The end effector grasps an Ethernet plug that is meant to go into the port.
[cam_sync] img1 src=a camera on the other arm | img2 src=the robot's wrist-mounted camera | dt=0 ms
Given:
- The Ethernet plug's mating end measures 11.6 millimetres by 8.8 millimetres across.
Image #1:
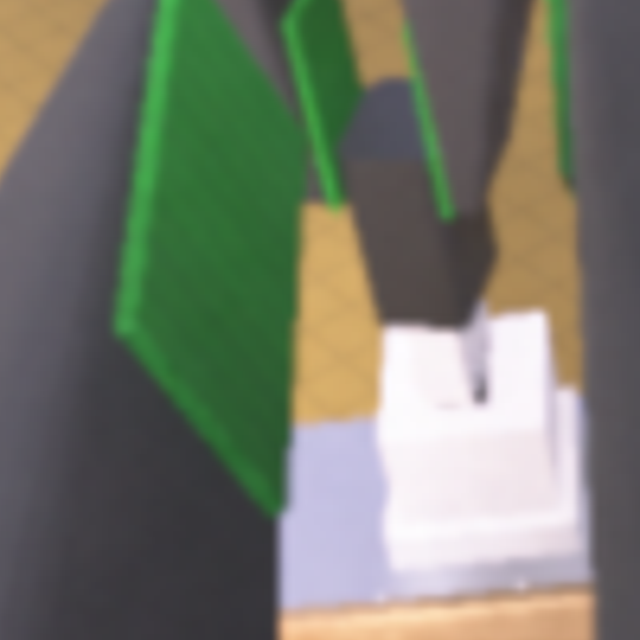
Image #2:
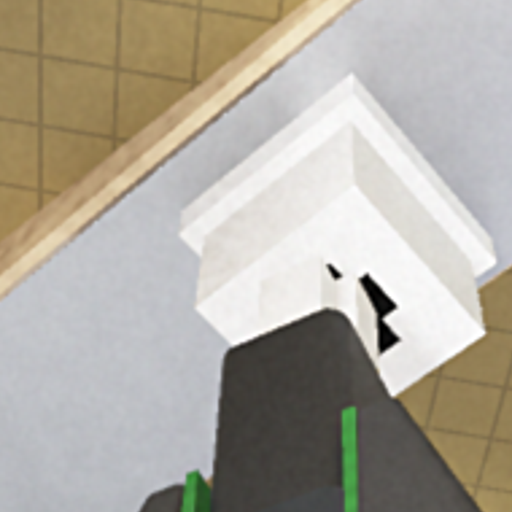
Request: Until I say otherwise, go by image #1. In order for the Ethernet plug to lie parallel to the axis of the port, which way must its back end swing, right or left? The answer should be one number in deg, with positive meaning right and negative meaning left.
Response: 0

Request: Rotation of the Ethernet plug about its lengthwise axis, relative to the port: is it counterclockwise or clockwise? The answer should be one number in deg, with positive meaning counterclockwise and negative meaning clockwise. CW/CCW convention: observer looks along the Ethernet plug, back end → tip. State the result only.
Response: -14

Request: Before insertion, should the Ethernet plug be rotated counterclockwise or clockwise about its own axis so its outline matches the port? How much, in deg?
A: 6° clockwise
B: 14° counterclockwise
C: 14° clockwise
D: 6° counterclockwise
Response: B

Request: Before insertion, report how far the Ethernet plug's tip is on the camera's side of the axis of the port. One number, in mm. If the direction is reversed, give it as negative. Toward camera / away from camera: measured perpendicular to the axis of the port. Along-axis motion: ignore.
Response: 4.0

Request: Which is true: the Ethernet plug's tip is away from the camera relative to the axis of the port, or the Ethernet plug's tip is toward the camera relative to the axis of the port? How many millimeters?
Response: toward, 4.0 mm
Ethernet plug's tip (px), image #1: (458, 377)
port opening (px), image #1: (463, 376)
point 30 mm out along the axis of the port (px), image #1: (424, 199)
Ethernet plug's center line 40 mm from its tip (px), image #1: (403, 130)
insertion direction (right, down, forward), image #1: [0.17, 0.82, 0.55]
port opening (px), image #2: (340, 320)
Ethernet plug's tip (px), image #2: (315, 312)
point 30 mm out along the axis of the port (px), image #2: (346, 493)
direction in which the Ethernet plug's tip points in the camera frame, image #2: [0.00, -0.62, 0.78]
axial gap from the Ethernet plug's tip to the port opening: 3.7 mm
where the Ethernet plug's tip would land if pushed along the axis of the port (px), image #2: (315, 294)
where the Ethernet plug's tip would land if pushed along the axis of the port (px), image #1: (463, 397)
